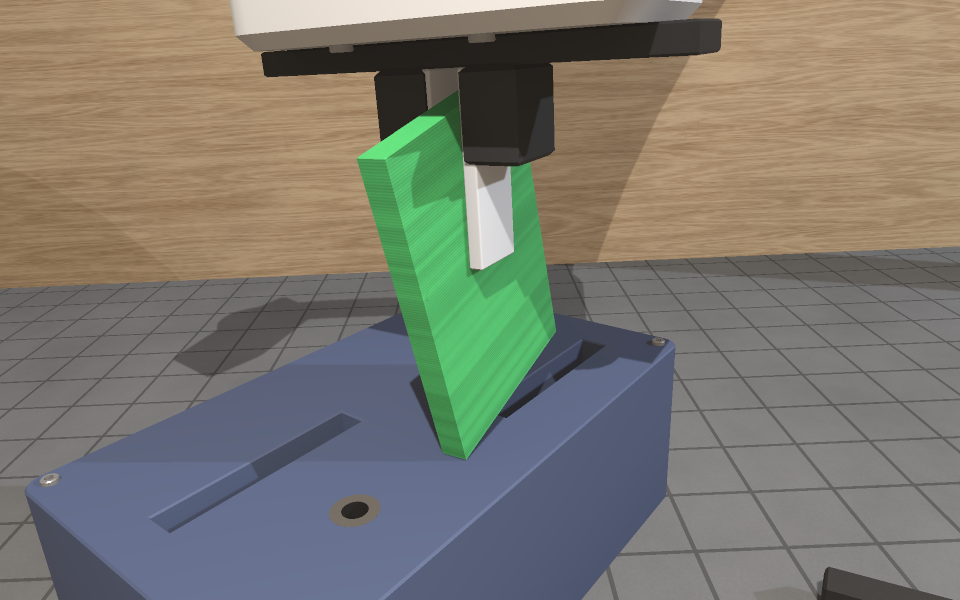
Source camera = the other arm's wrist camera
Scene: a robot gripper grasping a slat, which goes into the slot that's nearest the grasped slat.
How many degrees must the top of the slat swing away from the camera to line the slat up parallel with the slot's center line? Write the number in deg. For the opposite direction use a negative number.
12.4
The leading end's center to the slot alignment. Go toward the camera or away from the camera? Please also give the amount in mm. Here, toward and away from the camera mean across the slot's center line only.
away, 21.6 mm
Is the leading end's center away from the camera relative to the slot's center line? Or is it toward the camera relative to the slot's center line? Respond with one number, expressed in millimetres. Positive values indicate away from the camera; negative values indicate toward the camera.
-21.6
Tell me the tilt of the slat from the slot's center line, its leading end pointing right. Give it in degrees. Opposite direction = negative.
7.6
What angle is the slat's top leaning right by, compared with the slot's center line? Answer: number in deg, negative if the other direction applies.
-7.6
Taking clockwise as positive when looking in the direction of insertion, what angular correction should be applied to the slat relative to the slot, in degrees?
7.2°
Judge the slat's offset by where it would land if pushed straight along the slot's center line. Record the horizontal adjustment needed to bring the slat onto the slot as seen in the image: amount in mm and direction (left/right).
12.7 mm right
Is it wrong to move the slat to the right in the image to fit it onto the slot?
No
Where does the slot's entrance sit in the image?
(548, 374)
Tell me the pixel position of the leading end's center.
(504, 387)
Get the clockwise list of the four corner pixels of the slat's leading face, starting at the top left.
(535, 328), (556, 331), (466, 460), (443, 453)
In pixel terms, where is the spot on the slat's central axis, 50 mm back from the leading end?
(470, 226)
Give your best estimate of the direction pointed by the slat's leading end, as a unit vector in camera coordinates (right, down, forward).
[0.19, 0.83, 0.52]
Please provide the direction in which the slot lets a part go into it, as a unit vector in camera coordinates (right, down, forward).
[0.04, 0.94, 0.34]
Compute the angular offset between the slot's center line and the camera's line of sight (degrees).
63.2 degrees
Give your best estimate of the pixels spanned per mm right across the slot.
3.3
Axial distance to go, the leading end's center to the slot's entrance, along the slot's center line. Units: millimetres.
7.0 mm
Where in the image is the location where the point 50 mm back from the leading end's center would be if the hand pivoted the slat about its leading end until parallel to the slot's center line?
(499, 209)
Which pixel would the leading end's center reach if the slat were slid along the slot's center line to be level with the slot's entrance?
(505, 409)
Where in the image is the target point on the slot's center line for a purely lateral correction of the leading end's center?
(548, 353)
